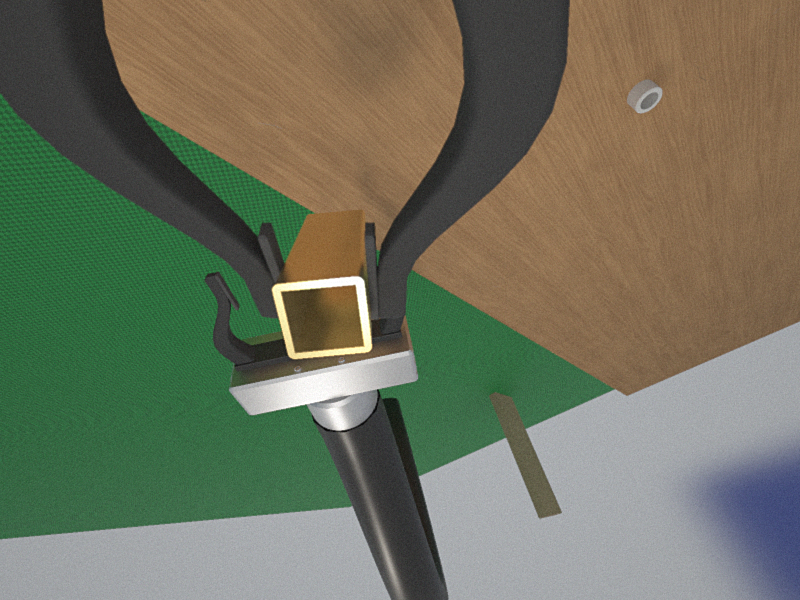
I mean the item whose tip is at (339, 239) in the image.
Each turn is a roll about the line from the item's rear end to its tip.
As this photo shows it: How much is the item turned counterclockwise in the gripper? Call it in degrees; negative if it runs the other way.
4
